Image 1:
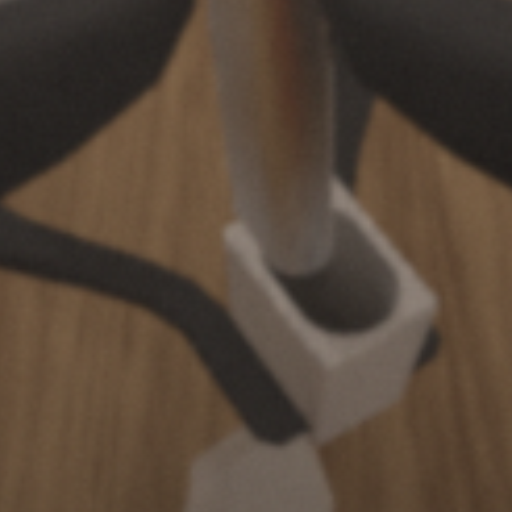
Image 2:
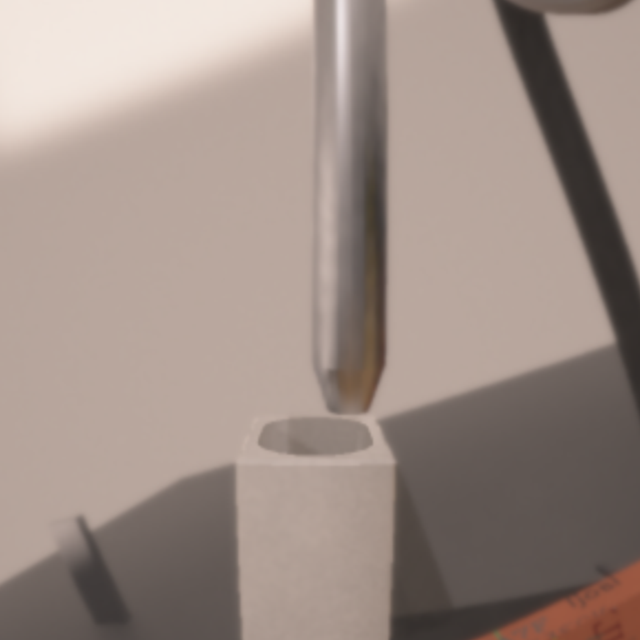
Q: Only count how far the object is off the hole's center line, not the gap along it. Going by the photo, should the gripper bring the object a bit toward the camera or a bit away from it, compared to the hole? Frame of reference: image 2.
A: A bit away from the camera, 3.7 mm.

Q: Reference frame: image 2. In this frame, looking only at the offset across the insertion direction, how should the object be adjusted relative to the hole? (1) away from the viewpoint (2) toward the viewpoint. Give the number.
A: 1

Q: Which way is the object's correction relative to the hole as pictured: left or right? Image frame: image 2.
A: Left

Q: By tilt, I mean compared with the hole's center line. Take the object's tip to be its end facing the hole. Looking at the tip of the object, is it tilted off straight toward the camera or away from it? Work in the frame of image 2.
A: Away
